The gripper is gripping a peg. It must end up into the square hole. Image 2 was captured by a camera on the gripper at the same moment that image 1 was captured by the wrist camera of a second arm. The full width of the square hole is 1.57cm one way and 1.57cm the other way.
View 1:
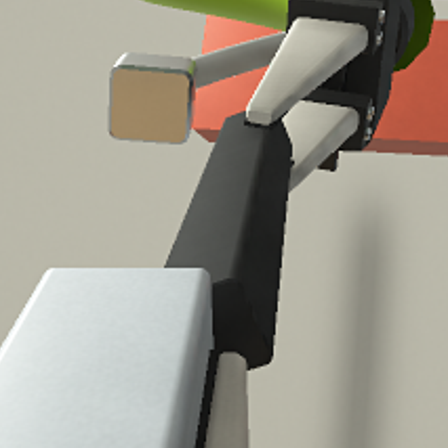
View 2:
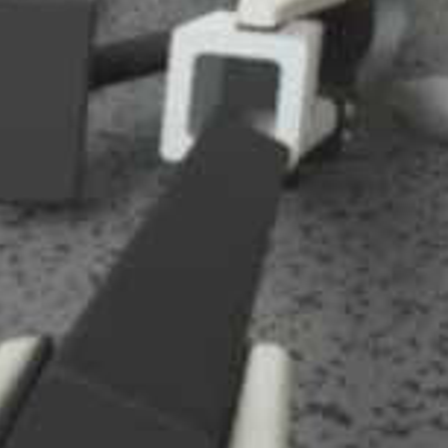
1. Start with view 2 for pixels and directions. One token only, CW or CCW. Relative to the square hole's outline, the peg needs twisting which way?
CCW
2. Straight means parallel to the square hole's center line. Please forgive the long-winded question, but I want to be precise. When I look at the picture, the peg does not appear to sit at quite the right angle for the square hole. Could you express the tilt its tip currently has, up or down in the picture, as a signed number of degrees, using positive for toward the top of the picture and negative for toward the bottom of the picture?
+3°
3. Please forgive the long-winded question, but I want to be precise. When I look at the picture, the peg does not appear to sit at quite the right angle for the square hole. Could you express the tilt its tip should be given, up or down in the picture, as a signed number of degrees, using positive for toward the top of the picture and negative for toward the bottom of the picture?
-3°
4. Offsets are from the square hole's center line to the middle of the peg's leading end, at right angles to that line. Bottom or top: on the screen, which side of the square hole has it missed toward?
bottom
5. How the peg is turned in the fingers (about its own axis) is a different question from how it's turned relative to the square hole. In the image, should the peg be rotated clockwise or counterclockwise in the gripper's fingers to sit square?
counterclockwise
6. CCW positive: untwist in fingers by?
+26°
